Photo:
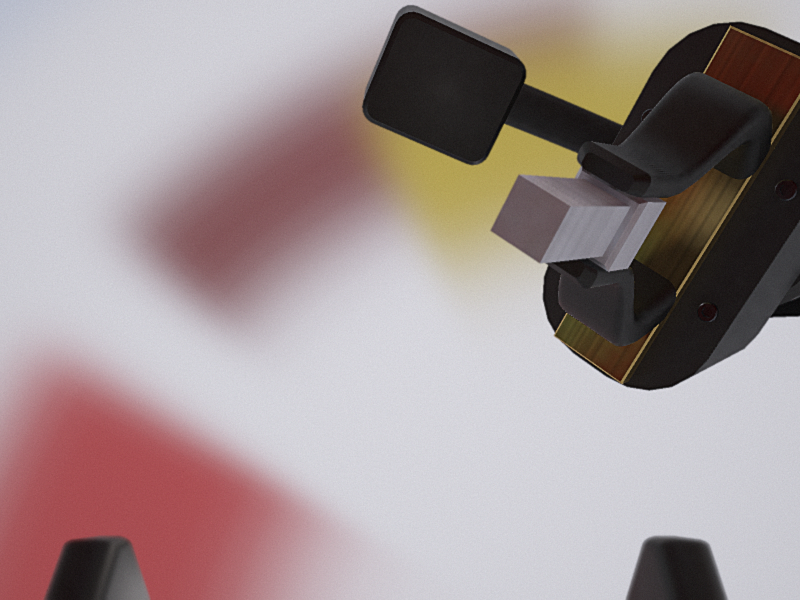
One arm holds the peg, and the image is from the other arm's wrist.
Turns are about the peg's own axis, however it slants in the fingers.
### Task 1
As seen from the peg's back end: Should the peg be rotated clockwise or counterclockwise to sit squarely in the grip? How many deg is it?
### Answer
0°
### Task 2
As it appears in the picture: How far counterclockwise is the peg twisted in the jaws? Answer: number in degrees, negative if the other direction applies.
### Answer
0
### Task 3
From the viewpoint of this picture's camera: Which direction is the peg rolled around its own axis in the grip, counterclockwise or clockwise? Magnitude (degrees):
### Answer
0°
